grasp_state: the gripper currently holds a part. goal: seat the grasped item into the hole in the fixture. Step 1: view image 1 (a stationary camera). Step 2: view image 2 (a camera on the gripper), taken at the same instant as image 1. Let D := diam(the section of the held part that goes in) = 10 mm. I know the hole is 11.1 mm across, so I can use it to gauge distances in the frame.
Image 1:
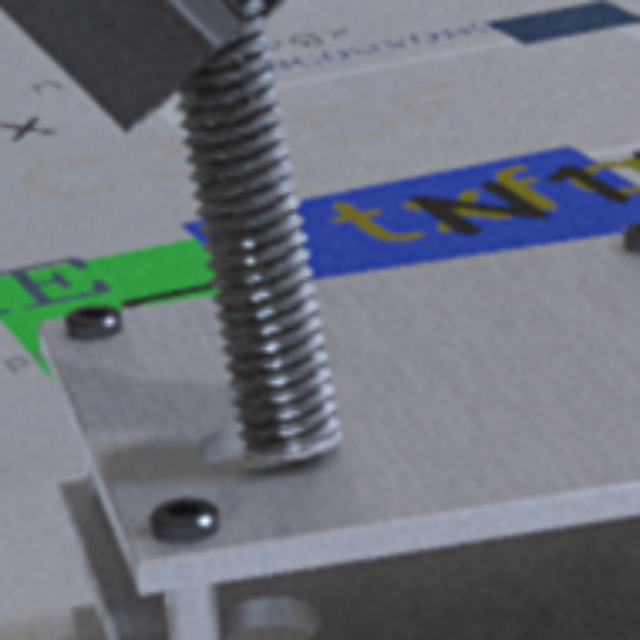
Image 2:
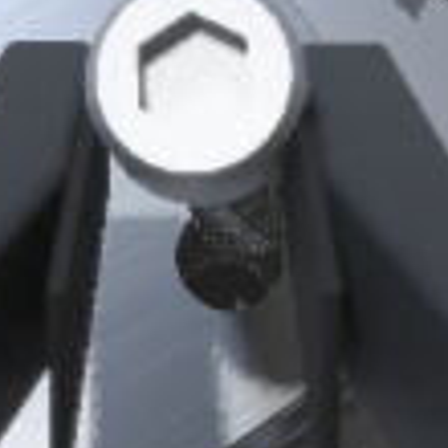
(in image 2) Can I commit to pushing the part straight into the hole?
Not yet. Tilt the part's tail end 4° right and 9° away from the camera, pivoting on its bottom. Move the part 1.0 mm left and 4.6 mm towards the camera. Then slide it straight in.
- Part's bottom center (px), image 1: (291, 446)
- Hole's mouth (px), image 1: (253, 445)
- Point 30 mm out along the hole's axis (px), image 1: (228, 149)
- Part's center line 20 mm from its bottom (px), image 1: (254, 244)
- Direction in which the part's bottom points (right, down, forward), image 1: [0.19, 0.94, 0.29]
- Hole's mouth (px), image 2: (229, 255)
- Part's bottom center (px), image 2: (242, 208)
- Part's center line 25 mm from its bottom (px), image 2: (226, 163)
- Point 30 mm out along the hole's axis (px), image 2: (236, 156)
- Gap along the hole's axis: 0.9 mm
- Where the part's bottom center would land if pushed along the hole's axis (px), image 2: (242, 211)
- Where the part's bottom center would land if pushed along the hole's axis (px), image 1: (292, 454)
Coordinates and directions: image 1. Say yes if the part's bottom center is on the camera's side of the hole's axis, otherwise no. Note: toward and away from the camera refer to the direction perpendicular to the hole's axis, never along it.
Yes
